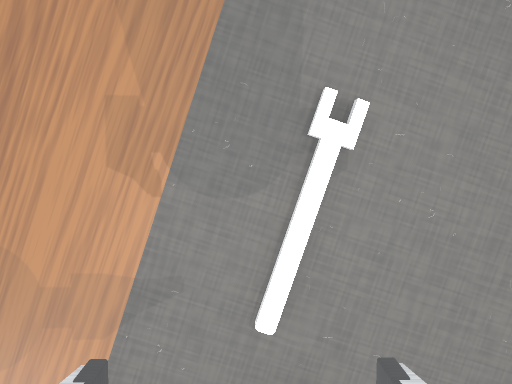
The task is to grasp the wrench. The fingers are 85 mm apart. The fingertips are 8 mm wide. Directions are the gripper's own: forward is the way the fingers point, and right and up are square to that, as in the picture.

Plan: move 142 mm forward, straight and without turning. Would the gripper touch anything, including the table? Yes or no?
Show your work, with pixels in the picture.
Path of the gripper's tip: (243, 373) to (244, 264)
Height above the table: 164 mm to 22 mm
Nothing is in the way.
Answer: No
